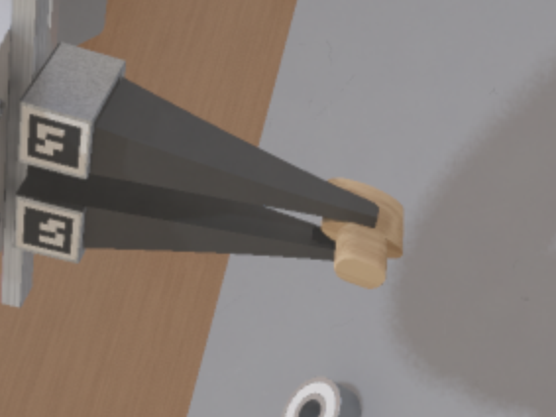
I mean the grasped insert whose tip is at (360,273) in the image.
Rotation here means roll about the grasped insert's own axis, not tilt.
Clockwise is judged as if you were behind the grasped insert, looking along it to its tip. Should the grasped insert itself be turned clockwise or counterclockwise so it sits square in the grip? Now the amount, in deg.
9 deg clockwise
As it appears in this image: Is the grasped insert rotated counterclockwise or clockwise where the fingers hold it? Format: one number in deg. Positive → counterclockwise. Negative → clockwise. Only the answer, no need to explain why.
-9
